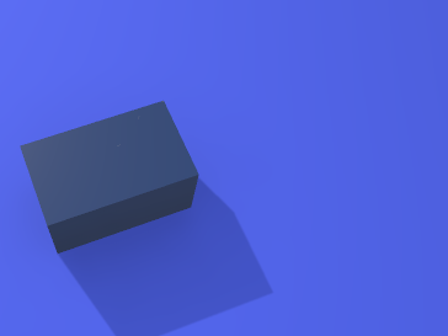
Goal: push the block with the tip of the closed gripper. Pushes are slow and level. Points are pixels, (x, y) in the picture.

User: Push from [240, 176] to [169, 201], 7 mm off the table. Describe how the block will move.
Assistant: It slides, and turns clockwise by about 15° (seen from above).
